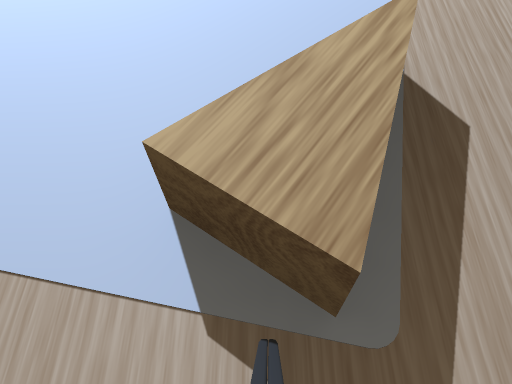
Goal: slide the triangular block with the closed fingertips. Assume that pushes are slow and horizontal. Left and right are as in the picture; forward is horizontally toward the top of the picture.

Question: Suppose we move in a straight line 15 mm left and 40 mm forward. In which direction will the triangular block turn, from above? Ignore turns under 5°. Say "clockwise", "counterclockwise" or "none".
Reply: clockwise

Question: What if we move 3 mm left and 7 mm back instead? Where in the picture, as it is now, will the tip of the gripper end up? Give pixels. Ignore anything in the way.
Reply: (258, 370)

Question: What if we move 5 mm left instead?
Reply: (250, 345)

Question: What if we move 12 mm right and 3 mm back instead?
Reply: (310, 355)
